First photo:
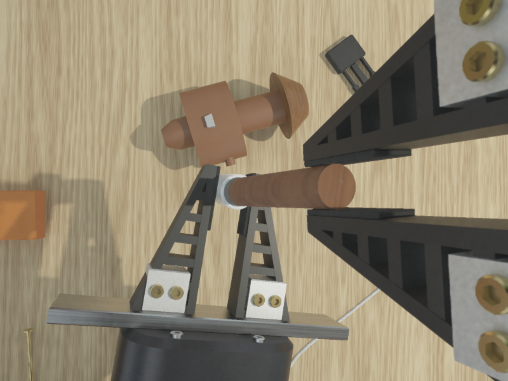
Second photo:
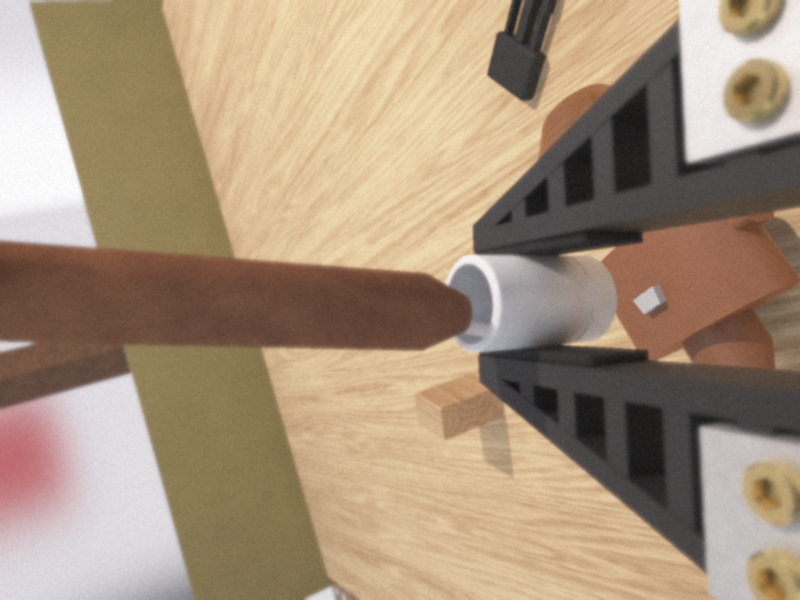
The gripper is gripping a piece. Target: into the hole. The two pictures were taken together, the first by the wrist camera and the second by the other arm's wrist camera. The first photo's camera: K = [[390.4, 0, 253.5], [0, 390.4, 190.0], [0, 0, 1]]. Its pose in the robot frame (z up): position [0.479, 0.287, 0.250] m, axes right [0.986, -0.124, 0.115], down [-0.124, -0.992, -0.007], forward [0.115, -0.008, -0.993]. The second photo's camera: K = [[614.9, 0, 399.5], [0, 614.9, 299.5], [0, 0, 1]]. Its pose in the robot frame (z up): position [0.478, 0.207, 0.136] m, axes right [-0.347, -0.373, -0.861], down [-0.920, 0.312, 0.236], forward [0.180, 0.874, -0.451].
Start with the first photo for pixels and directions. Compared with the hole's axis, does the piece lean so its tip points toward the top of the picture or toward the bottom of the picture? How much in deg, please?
5° down

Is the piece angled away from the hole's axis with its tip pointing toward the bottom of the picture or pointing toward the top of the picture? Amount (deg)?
5° down

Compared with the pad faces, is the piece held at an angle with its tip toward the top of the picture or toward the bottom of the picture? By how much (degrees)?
0°

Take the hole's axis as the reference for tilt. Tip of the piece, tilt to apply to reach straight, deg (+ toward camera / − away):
-5°

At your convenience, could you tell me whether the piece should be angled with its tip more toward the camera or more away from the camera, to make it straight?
Away

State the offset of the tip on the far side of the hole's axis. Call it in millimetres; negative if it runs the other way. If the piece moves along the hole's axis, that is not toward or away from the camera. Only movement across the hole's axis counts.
-1.4

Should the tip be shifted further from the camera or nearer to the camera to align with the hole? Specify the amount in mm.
1.4 mm further
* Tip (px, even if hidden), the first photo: (235, 192)
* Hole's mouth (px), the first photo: (238, 191)
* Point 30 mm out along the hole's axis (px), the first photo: (261, 196)
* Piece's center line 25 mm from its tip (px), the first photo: (260, 190)
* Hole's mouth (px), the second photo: (468, 304)
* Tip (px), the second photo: (462, 313)
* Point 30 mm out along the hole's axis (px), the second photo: (278, 312)
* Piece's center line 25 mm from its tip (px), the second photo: (301, 305)
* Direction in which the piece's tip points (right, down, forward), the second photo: [0.92, 0.05, 0.39]
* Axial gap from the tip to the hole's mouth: 1.4 mm
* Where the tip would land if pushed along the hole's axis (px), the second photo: (470, 313)
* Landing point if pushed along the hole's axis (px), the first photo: (234, 192)
